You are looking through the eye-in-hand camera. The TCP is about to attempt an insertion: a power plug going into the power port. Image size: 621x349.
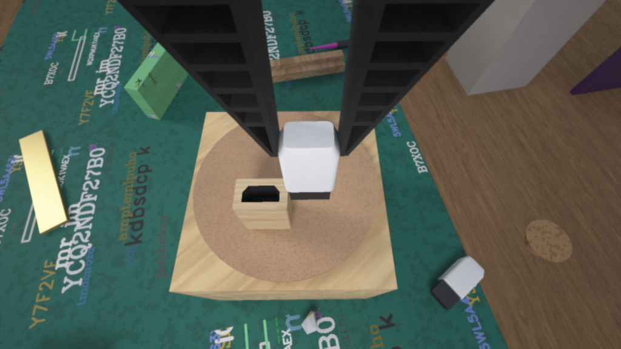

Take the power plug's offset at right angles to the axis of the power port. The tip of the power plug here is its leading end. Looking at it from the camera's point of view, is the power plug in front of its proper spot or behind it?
front
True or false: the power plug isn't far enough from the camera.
True
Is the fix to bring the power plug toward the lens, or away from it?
Away from the lens, 7 mm.
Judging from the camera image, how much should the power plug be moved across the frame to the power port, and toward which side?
26 mm toward the left
